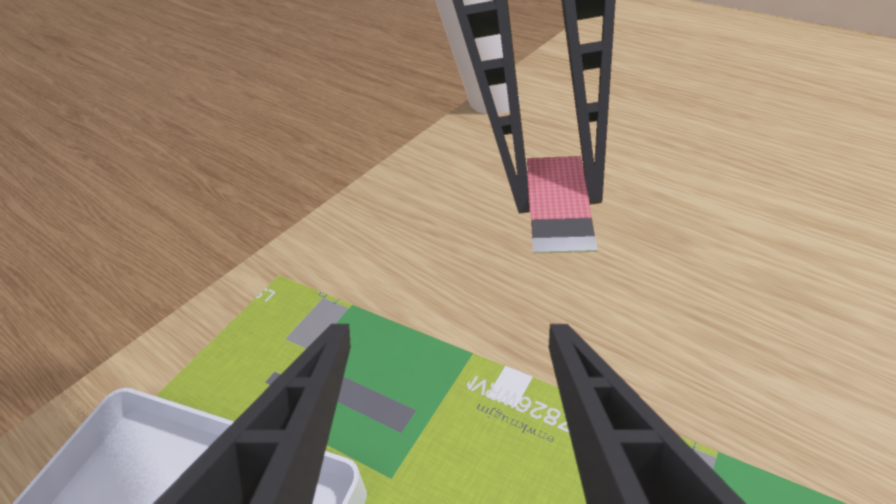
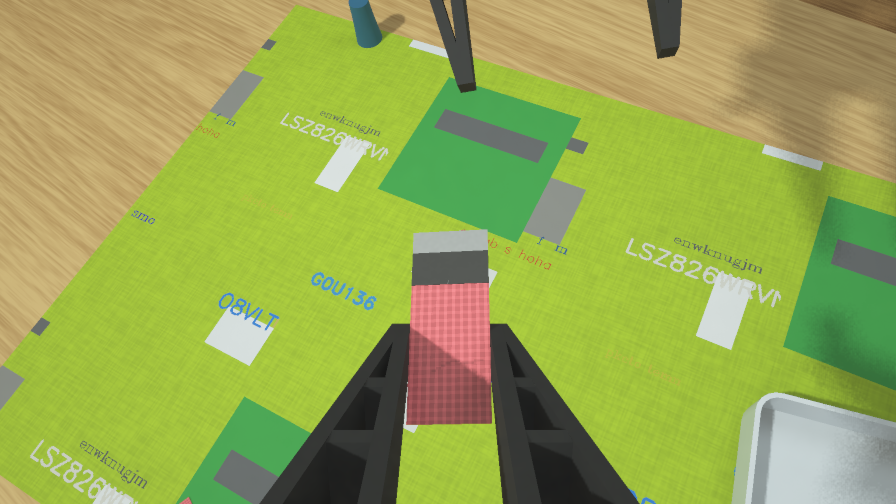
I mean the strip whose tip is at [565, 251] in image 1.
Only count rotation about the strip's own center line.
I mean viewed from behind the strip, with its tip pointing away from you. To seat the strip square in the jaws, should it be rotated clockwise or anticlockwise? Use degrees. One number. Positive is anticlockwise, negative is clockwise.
-7

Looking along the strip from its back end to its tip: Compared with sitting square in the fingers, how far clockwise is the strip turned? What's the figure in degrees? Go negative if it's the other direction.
-7
